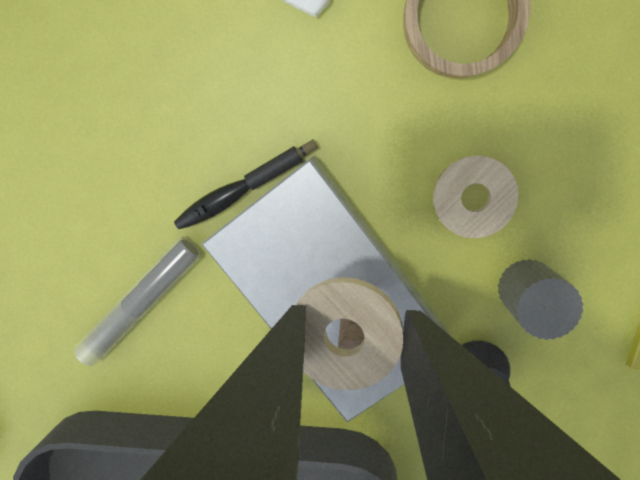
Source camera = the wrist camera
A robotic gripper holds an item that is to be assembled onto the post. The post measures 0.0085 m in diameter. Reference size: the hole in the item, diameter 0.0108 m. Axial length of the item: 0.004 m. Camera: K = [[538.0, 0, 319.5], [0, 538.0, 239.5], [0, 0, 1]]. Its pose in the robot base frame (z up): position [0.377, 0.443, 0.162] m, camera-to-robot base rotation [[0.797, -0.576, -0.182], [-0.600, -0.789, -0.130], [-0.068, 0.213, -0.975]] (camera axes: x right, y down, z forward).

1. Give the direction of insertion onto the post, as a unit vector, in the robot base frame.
[0.00, 0.00, -1.00]
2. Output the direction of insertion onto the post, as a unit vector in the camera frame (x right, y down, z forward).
[0.07, -0.21, 0.97]
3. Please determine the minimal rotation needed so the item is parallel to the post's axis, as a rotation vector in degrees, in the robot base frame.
[1, 5, 0]
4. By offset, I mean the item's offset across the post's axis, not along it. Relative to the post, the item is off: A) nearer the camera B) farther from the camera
A
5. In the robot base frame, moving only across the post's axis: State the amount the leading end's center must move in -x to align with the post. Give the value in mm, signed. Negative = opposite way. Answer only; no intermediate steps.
5.8
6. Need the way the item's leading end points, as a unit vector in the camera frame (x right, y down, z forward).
[0.15, -0.25, 0.96]
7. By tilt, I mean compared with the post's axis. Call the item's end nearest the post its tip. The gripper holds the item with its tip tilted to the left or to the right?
The tip is tilted to the right.
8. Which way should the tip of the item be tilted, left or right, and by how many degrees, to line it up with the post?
Left, 4 degrees
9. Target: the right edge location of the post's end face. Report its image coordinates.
(366, 353)
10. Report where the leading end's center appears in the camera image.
(345, 330)
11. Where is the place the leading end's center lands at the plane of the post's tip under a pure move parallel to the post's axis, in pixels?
(346, 315)
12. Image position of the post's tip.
(351, 353)
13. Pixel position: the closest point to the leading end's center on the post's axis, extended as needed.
(351, 371)
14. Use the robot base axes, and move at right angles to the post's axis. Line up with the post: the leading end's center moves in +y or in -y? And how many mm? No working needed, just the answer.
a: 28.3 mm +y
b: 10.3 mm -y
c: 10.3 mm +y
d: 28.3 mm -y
b
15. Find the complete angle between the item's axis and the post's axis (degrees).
5 degrees
